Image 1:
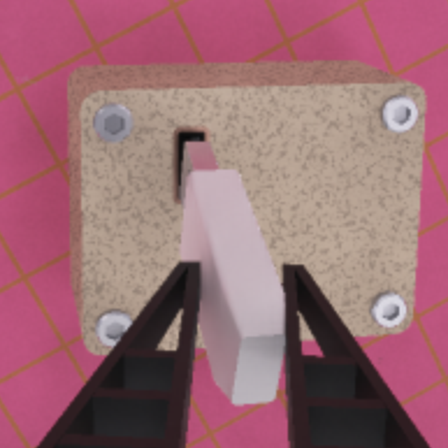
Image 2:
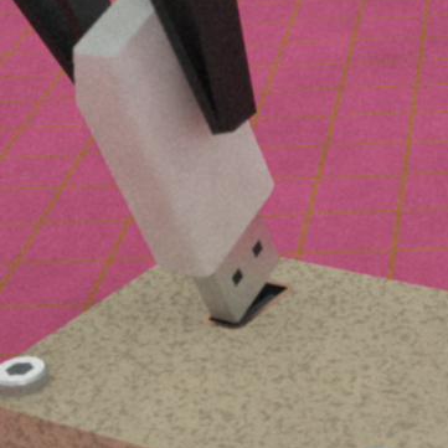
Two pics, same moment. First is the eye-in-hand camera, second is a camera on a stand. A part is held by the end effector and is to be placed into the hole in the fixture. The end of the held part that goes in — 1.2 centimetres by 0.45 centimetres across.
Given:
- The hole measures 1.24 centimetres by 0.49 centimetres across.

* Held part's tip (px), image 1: [194, 168]
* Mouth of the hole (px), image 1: [191, 165]
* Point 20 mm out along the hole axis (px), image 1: [216, 196]
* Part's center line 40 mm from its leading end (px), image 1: [247, 336]
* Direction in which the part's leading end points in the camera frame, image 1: [-0.17, -0.55, 0.82]
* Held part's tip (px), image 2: [246, 288]
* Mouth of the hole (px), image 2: [248, 303]
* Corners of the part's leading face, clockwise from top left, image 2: [255, 254], [282, 260], [238, 324], [210, 318]
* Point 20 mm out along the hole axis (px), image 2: [232, 167]
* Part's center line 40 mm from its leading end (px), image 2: [142, 61]
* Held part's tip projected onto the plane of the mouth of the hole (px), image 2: [248, 303]
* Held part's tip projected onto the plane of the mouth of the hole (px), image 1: [191, 165]

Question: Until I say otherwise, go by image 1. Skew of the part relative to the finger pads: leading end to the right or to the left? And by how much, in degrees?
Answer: Left, 14°

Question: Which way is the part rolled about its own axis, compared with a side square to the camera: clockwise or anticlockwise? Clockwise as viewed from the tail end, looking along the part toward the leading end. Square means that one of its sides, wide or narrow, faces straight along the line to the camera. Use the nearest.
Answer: Clockwise

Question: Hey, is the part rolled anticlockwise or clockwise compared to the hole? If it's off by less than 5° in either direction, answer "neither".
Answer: neither

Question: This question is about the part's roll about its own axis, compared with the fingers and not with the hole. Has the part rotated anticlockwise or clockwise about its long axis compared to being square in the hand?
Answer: Clockwise

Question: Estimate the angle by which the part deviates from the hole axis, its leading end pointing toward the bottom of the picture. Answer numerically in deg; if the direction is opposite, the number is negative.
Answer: -22

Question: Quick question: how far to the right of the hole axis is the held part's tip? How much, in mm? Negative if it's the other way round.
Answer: 0.1

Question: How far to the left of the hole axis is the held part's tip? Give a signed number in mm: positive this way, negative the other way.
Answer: -0.1

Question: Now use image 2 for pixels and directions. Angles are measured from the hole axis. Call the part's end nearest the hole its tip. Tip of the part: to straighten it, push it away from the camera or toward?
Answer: Toward
